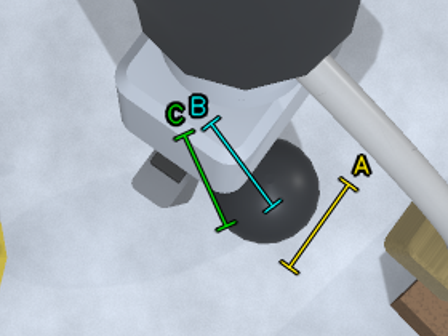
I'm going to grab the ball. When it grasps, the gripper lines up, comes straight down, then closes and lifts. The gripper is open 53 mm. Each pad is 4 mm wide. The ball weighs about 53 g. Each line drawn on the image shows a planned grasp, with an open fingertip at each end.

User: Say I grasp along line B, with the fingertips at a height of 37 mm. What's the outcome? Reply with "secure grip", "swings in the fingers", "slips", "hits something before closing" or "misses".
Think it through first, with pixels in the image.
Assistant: Open fingertips: [211, 123] and [272, 206]
Way in: a finger hits the ball at [277, 198].
Answer: hits something before closing
